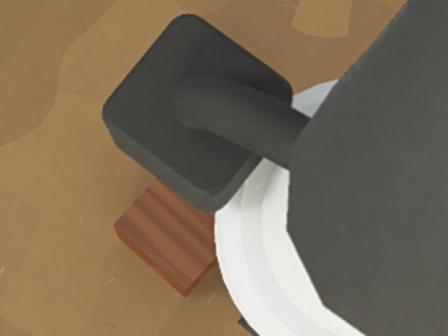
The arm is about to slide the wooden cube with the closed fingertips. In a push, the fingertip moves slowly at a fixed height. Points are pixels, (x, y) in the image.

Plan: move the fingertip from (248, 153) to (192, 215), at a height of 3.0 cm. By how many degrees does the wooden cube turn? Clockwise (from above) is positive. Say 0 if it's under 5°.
0
